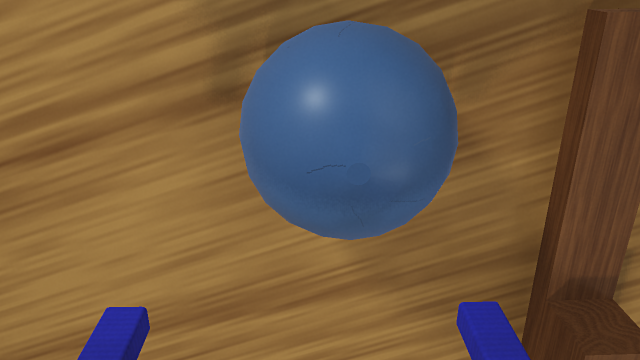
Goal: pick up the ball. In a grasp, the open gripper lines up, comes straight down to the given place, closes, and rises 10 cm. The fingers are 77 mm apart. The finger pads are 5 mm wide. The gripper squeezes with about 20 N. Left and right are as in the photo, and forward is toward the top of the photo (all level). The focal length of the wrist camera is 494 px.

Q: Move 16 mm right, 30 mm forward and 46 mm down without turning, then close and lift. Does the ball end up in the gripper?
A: Yes

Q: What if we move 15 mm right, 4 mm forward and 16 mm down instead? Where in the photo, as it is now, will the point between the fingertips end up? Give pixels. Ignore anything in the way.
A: (357, 265)

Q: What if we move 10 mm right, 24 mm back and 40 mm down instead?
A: (333, 293)

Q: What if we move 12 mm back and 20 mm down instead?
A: (304, 305)

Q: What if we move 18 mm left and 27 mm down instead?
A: (244, 257)

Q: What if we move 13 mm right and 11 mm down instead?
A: (352, 288)

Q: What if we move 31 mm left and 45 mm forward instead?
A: (157, 147)

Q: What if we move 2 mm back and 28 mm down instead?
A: (304, 261)
